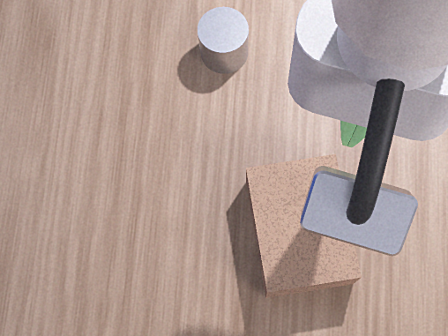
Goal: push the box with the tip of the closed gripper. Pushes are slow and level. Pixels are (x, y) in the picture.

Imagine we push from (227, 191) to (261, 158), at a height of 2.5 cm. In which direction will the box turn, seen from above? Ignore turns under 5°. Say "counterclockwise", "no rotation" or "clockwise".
clockwise
